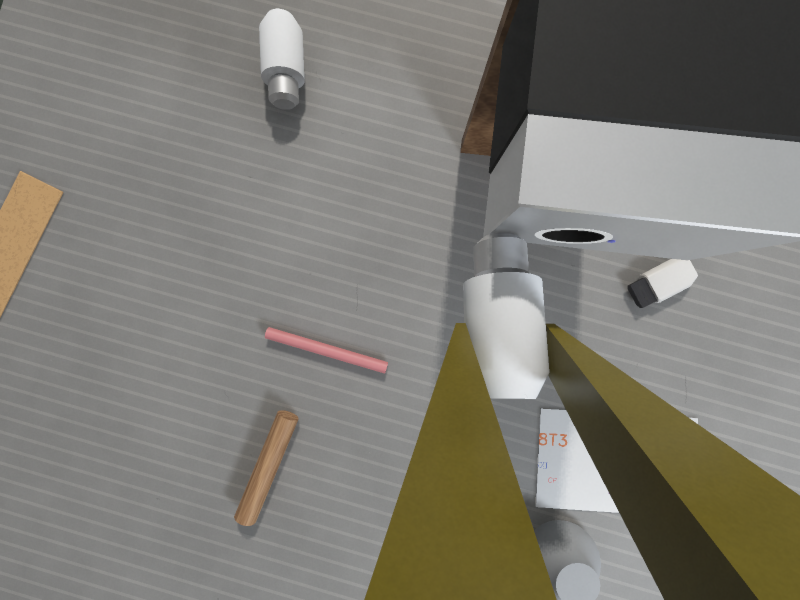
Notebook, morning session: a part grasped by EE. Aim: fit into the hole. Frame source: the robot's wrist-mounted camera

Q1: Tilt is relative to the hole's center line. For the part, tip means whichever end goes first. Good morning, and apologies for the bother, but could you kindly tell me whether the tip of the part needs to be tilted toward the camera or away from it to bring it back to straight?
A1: Toward
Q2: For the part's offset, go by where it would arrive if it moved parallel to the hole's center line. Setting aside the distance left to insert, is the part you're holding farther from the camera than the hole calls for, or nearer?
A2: Farther
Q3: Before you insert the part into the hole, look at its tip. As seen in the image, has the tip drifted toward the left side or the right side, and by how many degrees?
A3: The left side, 9 degrees
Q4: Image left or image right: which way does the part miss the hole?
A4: Image left
